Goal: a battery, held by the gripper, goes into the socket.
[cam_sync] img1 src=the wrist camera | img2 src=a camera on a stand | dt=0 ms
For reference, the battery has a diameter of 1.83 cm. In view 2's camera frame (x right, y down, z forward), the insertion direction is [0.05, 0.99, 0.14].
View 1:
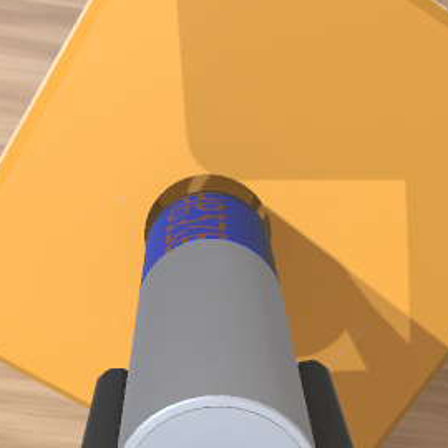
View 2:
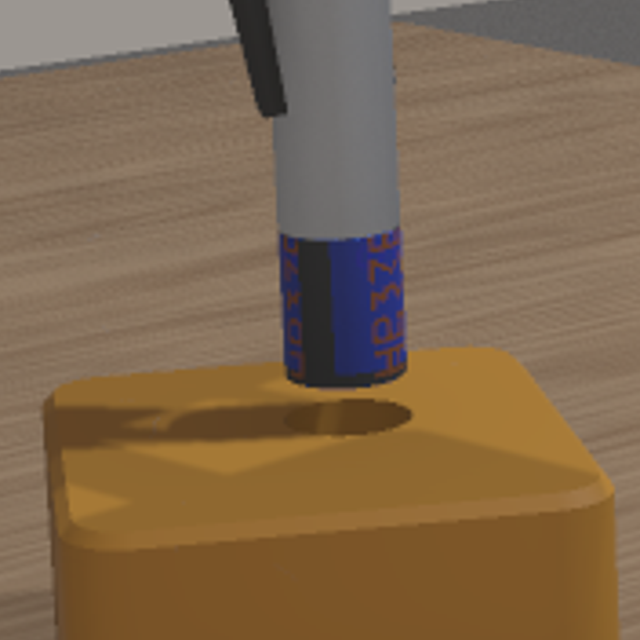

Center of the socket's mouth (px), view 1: (208, 236)
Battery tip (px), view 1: (208, 250)
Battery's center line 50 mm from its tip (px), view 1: (214, 410)
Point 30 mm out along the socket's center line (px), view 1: (210, 310)
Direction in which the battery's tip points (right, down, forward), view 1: [-0.03, -0.37, 0.93]
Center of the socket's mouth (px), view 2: (348, 417)
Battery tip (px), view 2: (346, 374)
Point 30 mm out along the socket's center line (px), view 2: (338, 220)
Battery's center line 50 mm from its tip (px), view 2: (330, 42)
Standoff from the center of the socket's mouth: 7 mm
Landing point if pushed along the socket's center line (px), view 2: (348, 417)
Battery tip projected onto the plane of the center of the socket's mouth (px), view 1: (208, 236)
